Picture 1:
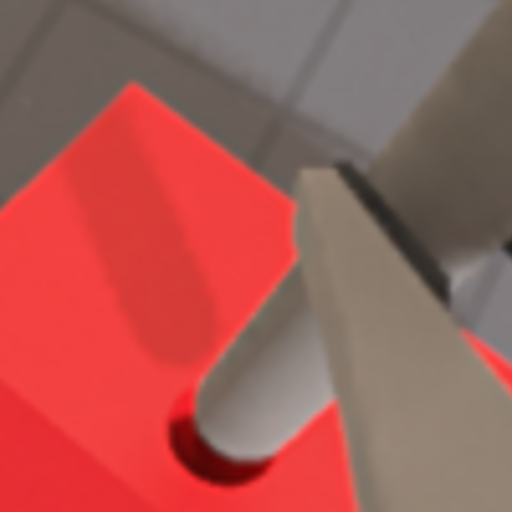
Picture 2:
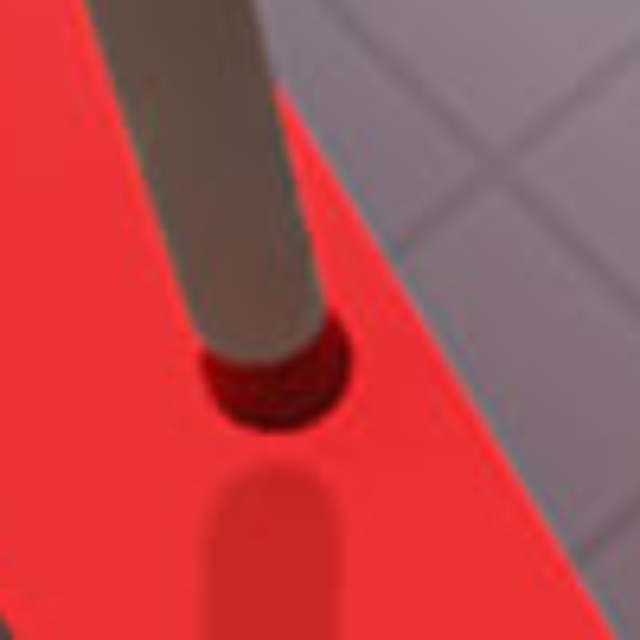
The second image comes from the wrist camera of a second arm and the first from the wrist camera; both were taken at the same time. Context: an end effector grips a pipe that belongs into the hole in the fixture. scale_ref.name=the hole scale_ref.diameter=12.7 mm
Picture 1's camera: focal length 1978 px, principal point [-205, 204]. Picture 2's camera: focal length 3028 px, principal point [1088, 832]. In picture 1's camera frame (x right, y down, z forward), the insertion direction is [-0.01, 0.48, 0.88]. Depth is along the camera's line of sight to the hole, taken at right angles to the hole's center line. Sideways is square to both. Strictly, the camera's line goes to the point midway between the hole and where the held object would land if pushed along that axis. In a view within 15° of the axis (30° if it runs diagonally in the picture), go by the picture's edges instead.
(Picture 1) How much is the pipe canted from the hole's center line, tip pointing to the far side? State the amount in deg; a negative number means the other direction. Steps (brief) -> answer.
If it were straight, the pipe would be seen about 26° from end-on
It's seen about 18° from end-on
Its back end leans 26 - 18 = 8° to the near side, so its tip points to the far side
Answer: 8
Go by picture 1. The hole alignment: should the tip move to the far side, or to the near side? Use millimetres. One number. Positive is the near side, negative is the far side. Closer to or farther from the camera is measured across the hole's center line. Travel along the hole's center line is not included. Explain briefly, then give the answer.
Picture 1: tip at [245, 408], hole at [222, 434]
Picture 2: tip at [255, 300], hole at [277, 362]
Let g be the gap along the axis, d the offset away from picture 1's camera, and s the offset to the right in picture 1
s ≈ 0.8 mm
In picture 1 it looks 3.5 mm out along the axis: 0.43 g + 0.9 d = 3.5
In picture 2 it looks 1.1 mm across the axis (right is positive): -0.98 d - 0.2 s = 1.1
Solving: g = 10.8 mm, d = -1.3 mm
Answer: -1.3
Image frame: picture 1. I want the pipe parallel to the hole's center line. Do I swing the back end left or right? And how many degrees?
4° left
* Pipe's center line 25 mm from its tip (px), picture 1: [301, 347]
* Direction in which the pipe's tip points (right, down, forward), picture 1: [0.00, 0.33, 0.95]
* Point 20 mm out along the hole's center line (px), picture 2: [225, 279]
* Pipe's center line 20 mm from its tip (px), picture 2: [217, 169]
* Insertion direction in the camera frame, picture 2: [-0.07, 0.16, 0.98]
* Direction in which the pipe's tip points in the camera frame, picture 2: [-0.12, 0.32, 0.94]
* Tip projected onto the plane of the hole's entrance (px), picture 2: [282, 345]
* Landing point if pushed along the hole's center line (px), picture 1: [224, 446]
